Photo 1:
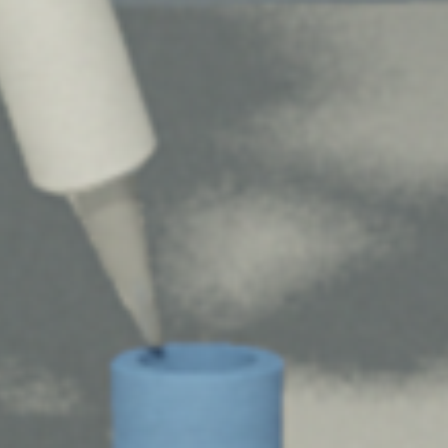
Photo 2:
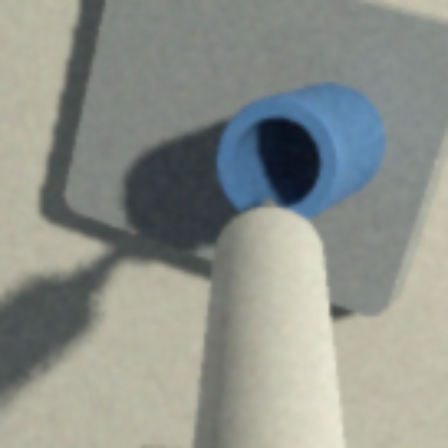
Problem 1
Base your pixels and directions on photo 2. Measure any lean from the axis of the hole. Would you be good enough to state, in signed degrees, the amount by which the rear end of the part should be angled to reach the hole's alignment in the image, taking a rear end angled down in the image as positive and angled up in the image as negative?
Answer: -16°
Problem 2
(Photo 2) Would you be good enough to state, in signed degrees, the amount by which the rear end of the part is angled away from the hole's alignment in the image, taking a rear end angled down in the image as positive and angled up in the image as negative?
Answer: +16°
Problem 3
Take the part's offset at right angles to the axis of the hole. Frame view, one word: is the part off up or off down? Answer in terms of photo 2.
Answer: down
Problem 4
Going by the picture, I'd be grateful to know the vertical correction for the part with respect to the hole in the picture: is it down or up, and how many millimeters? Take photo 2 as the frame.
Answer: Up, 4 mm
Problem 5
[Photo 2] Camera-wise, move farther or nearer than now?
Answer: Nearer
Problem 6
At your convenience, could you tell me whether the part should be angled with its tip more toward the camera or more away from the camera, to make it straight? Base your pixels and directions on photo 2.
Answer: Toward
